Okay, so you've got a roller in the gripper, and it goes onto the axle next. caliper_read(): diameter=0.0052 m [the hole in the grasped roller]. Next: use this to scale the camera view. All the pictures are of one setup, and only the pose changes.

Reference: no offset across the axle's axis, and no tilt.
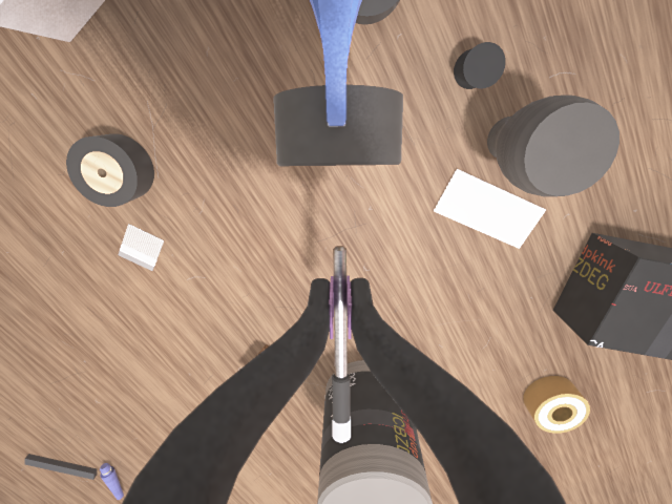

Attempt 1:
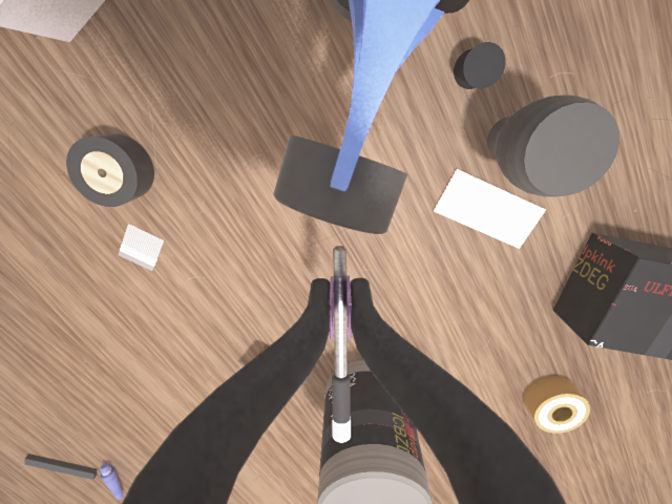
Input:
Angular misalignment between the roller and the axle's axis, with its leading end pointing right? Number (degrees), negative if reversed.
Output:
-18.6
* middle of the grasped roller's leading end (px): (330, 214)
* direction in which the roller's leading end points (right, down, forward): [-0.31, 0.93, 0.22]
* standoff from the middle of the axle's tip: 11 mm

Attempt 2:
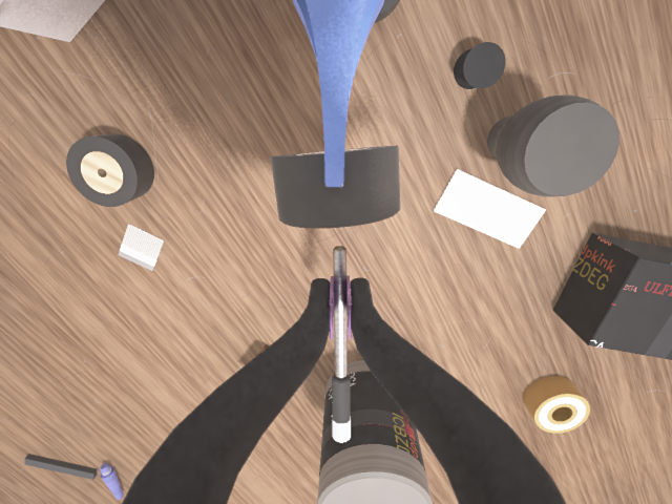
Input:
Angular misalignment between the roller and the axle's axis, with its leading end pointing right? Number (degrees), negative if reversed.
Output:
4.1
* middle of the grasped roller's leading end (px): (339, 214)
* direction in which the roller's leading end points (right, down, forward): [0.08, 0.95, 0.30]
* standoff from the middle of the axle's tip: 11 mm

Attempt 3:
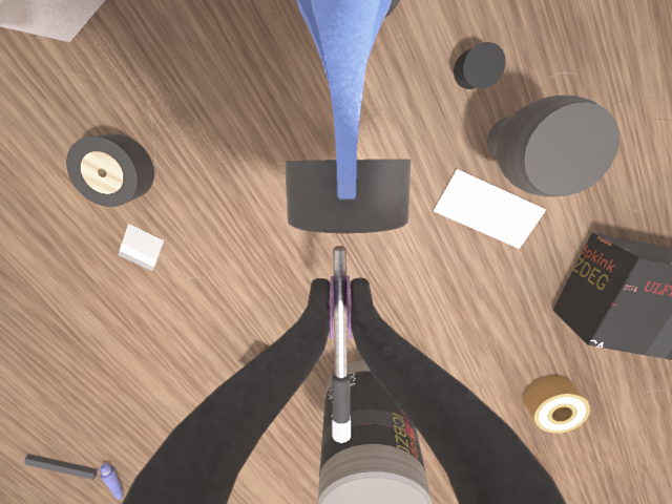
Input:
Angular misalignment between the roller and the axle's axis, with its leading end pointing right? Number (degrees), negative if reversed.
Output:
0.0
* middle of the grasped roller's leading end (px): (347, 222)
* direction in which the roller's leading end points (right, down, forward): [0.01, 0.97, 0.24]
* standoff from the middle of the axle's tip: 8 mm

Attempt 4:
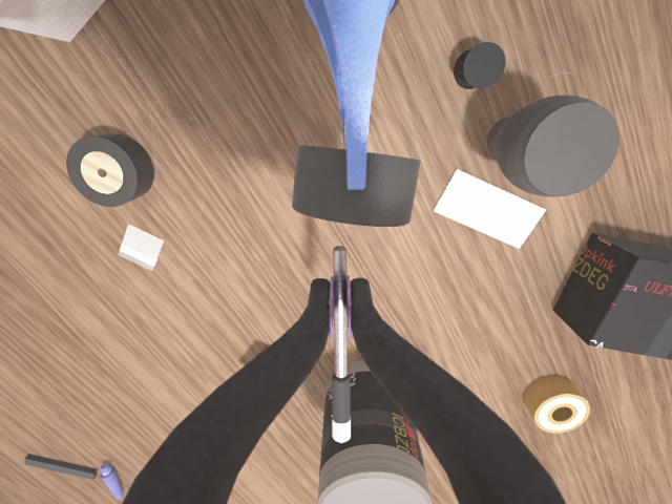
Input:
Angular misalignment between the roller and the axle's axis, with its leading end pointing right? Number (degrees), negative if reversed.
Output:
-7.6
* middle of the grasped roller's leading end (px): (350, 214)
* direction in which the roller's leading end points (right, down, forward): [-0.12, 0.96, 0.25]
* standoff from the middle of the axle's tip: 11 mm

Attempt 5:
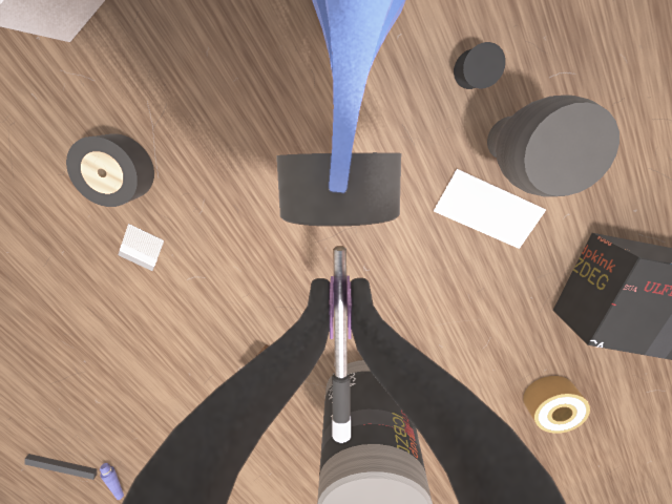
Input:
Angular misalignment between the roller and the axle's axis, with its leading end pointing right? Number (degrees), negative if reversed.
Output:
0.3
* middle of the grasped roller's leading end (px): (339, 216)
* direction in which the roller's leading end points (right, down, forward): [0.02, 0.97, 0.24]
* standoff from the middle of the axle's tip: 10 mm

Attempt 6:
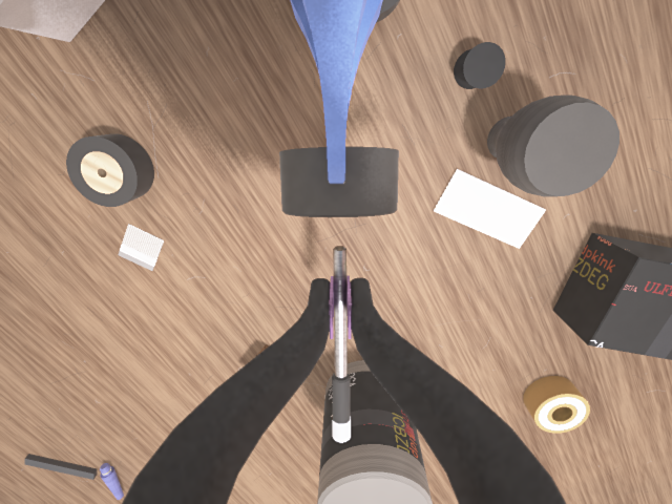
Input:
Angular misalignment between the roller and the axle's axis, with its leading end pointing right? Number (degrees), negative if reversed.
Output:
0.0
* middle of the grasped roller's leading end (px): (339, 211)
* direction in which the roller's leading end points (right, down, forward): [0.01, 0.98, 0.20]
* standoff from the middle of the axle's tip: 11 mm

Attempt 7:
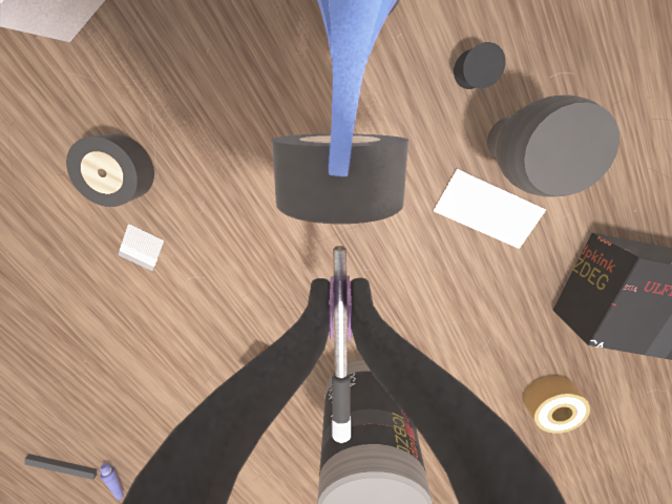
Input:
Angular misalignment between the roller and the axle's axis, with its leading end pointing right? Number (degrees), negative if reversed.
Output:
-0.8
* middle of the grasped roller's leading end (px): (339, 205)
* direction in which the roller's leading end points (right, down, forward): [0.00, 0.92, 0.39]
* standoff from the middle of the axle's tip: 15 mm
